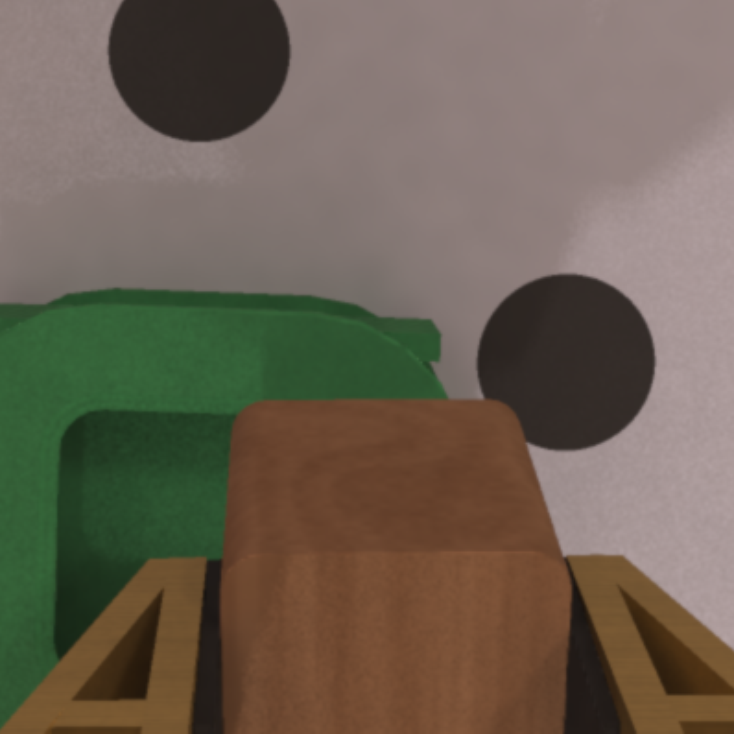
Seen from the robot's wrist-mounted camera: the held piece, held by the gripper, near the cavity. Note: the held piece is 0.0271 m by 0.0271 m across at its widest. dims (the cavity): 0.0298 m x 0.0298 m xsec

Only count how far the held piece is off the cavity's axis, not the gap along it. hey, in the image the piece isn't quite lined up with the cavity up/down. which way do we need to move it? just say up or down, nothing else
down
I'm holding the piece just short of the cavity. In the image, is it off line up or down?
up
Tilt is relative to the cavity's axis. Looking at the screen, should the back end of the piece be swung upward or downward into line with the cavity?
upward
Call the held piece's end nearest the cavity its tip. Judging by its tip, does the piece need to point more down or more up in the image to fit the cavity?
down
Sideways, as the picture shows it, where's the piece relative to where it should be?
Too far right
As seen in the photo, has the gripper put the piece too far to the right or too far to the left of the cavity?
It has put it too far to the right.
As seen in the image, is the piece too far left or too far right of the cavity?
Too far right
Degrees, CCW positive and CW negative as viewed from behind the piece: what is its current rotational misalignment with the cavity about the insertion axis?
2°
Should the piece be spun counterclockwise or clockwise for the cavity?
Clockwise
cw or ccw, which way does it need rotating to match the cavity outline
cw
